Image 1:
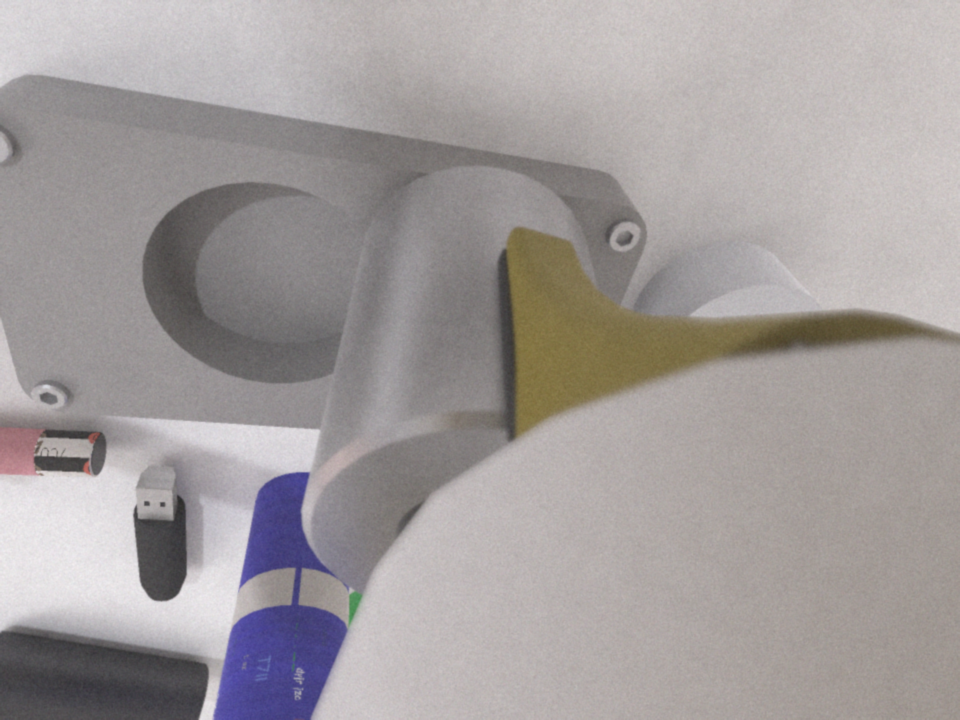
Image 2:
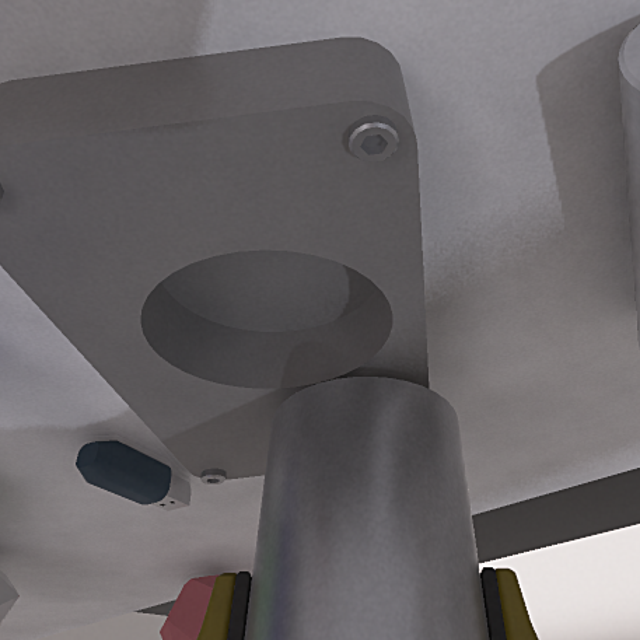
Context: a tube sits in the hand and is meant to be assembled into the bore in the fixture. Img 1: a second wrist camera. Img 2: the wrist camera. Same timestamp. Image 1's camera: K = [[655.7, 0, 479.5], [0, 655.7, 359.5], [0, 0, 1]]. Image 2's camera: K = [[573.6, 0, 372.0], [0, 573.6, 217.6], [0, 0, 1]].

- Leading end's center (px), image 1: x=474, y=272
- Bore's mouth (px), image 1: x=271, y=294
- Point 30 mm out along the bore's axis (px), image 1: x=246, y=407
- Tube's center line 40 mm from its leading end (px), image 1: x=476, y=443
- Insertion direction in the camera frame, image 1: [-0.12, -0.63, 0.77]
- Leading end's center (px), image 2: x=365, y=430
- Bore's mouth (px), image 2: x=270, y=330
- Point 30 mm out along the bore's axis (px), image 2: x=262, y=513
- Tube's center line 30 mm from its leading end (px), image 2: x=366, y=590
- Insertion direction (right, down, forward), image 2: [-0.08, -0.72, 0.69]
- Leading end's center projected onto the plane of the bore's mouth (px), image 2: x=363, y=408
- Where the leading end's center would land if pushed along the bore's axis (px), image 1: x=471, y=258
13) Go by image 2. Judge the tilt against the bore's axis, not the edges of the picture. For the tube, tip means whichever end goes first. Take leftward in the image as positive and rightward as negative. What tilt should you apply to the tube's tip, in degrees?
4.0°
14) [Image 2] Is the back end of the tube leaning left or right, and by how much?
Left, 4.0°
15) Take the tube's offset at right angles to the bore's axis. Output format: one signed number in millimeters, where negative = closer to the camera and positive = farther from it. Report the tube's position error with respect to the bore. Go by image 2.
32.6
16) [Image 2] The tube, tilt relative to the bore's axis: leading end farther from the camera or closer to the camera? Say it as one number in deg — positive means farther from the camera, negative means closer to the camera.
5.3
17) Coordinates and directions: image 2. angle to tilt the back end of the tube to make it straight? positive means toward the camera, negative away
-5.3°
